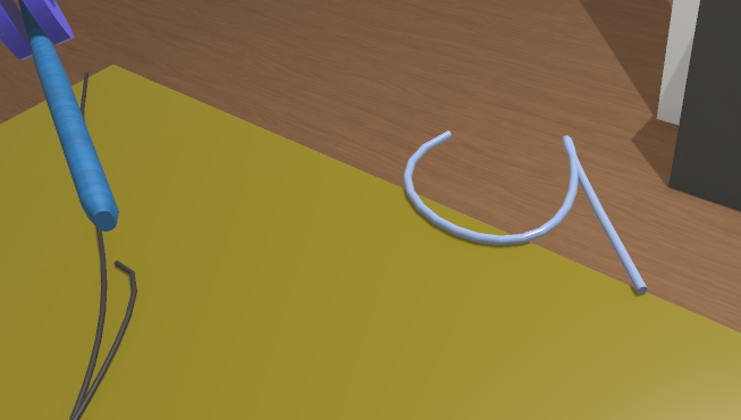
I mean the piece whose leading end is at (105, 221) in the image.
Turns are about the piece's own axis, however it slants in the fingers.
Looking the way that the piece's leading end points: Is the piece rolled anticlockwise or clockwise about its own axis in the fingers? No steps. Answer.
Anticlockwise

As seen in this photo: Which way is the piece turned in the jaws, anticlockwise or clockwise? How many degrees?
Clockwise, 8 degrees
